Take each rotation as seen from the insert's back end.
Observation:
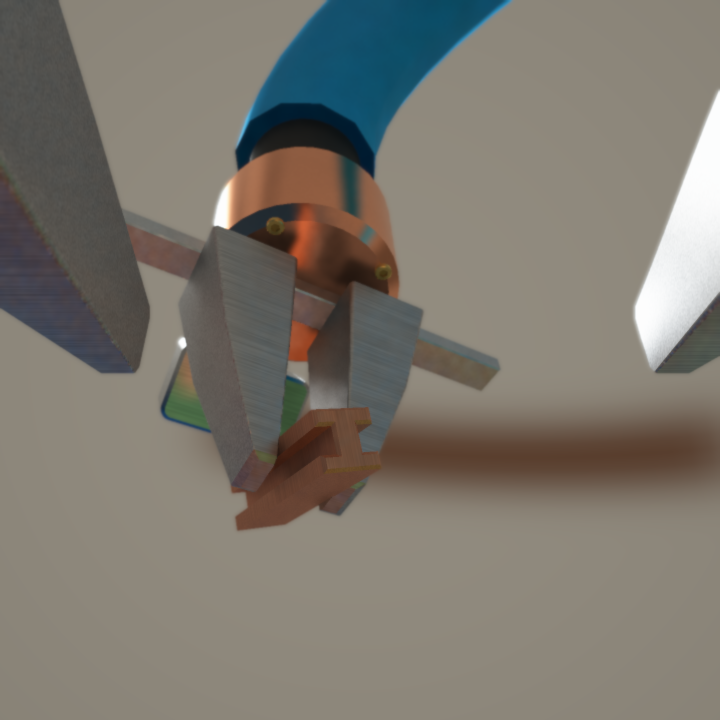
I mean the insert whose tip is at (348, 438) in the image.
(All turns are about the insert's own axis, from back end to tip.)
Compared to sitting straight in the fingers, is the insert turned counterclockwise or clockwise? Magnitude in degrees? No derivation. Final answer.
Clockwise, 21°
